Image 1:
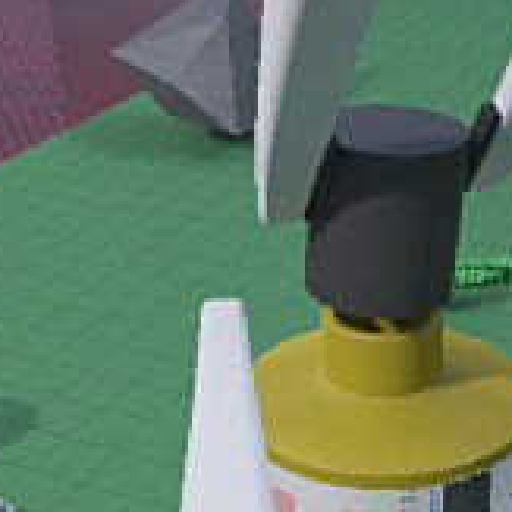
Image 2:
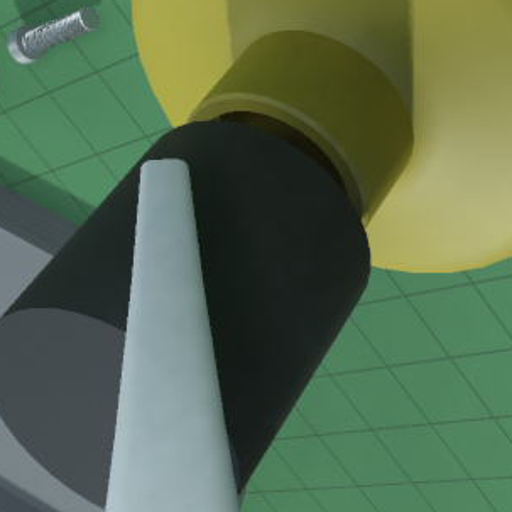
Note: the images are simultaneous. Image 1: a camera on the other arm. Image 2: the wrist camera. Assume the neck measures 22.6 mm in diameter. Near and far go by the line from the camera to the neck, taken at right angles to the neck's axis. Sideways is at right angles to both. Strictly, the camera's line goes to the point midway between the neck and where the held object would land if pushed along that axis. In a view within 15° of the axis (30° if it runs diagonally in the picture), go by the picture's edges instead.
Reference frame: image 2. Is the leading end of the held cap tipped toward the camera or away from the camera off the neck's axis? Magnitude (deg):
Away, 4°
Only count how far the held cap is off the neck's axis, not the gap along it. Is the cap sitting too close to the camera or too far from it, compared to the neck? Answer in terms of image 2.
Too far
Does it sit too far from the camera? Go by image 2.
Yes.
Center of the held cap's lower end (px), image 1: [377, 285]
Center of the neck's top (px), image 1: [382, 310]
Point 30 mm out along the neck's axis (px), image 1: [382, 156]
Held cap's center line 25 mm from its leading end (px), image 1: [388, 155]
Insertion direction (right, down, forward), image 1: [0.05, 0.88, 0.47]
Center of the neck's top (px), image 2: [271, 180]
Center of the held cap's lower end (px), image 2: [252, 225]
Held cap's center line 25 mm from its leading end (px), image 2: [133, 386]
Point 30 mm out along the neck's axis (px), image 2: [122, 376]
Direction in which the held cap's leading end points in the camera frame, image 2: [0.46, -0.56, 0.69]
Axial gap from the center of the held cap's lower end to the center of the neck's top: 5.7 mm
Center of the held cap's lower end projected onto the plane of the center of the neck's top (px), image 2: [277, 192]
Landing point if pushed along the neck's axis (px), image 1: [377, 313]
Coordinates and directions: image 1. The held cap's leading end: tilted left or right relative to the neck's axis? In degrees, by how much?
Left, 4°
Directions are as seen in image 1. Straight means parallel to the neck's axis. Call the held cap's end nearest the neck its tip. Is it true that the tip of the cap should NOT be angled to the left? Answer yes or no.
yes
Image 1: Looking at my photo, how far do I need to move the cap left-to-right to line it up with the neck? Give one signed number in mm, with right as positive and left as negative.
+0.9 mm
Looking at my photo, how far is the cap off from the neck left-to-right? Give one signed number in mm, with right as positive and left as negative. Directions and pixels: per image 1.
-0.9 mm
